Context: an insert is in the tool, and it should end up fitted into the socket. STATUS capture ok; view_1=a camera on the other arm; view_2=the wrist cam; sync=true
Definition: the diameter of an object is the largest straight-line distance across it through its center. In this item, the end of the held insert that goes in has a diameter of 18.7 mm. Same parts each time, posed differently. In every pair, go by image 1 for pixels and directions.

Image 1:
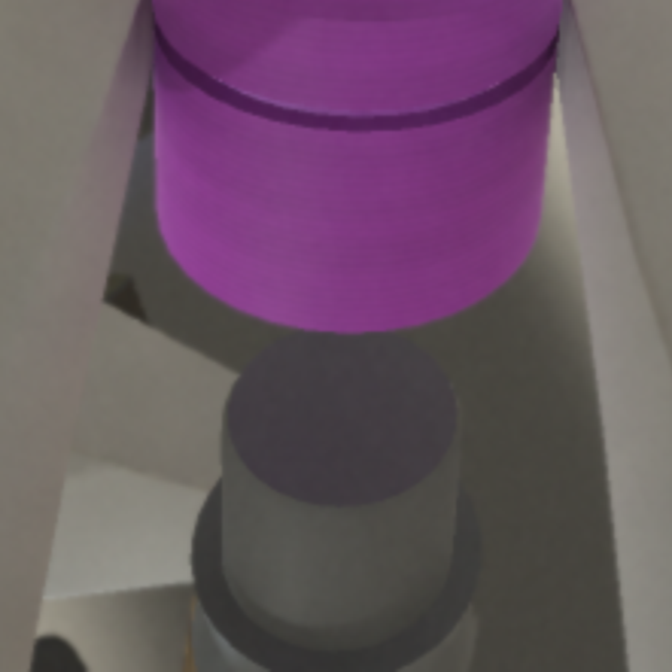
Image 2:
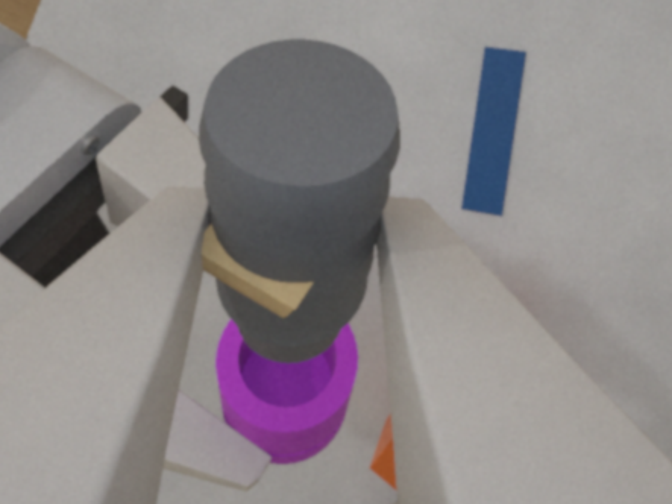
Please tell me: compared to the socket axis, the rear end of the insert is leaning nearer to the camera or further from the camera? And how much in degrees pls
0 deg
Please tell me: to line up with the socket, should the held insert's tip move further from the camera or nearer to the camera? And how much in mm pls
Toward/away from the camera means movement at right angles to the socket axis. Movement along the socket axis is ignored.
0.0 mm
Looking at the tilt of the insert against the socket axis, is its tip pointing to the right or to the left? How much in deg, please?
0 deg

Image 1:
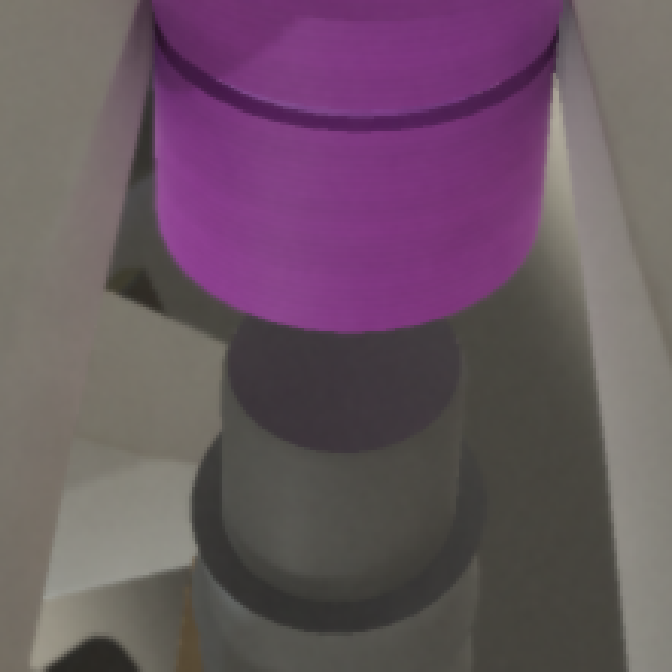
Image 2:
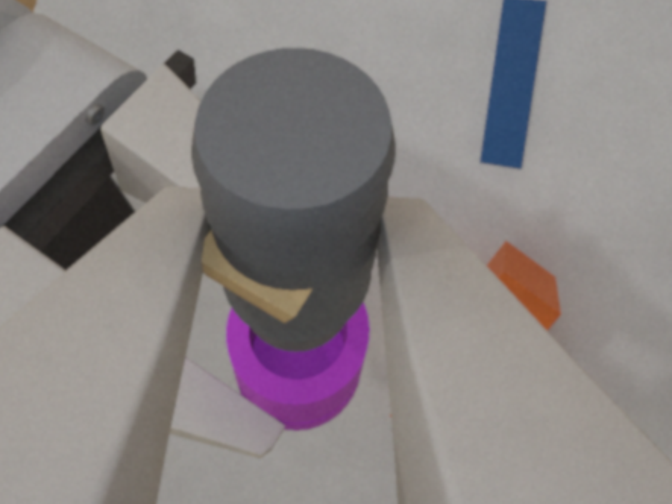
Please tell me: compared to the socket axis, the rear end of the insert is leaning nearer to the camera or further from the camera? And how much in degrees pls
0 deg
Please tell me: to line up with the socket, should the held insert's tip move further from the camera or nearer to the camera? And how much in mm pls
0.0 mm
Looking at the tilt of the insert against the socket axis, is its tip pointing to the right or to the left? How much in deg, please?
0 deg
